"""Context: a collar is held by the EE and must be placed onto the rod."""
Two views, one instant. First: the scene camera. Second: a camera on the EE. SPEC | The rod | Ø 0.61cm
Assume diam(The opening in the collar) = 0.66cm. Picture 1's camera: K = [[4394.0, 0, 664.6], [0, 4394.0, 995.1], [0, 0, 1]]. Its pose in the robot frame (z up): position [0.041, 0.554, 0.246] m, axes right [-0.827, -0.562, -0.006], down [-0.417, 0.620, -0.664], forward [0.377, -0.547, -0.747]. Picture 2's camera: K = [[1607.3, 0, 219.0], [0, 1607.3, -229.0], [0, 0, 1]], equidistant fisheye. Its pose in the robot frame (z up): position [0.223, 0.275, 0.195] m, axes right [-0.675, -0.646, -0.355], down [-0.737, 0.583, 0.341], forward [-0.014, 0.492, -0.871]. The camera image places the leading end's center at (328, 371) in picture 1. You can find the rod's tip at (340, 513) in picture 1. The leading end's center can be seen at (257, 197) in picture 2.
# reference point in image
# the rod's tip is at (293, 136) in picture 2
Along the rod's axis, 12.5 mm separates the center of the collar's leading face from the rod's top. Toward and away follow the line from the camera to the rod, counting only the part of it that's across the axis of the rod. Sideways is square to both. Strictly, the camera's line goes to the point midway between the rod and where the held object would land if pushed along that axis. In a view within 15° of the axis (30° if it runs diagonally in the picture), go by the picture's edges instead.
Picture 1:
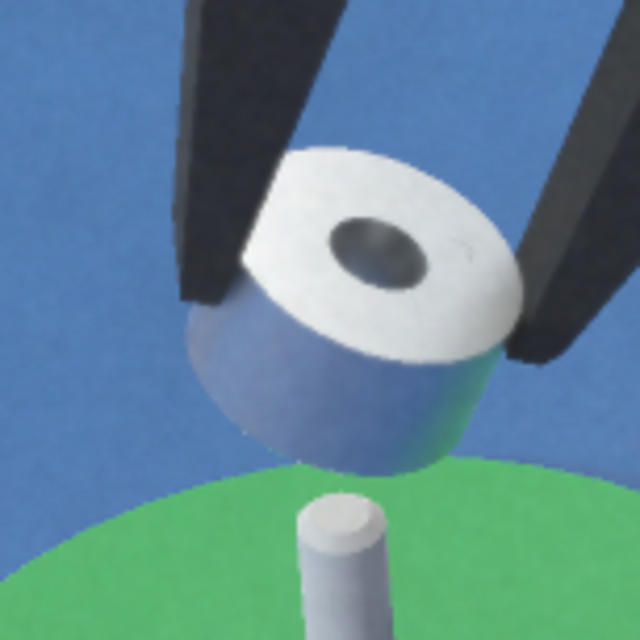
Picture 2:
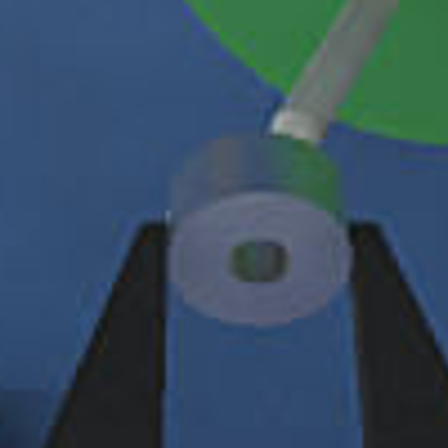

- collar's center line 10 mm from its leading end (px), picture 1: (376, 259)
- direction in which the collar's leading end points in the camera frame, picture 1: [-0.36, 0.61, 0.71]
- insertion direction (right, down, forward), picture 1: [0.01, 0.66, 0.75]
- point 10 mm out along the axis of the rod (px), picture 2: (265, 184)
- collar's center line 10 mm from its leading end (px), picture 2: (259, 258)
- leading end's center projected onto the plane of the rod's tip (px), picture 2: (293, 137)
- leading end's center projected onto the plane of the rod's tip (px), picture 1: (340, 514)

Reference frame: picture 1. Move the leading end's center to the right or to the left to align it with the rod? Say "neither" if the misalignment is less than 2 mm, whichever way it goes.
neither

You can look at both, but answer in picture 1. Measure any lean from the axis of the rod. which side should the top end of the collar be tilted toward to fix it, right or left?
left

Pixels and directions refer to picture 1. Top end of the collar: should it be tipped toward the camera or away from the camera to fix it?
away

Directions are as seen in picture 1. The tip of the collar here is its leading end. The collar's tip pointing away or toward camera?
away

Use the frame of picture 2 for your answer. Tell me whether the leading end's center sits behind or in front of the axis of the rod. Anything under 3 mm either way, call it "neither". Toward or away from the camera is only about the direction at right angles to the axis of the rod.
neither
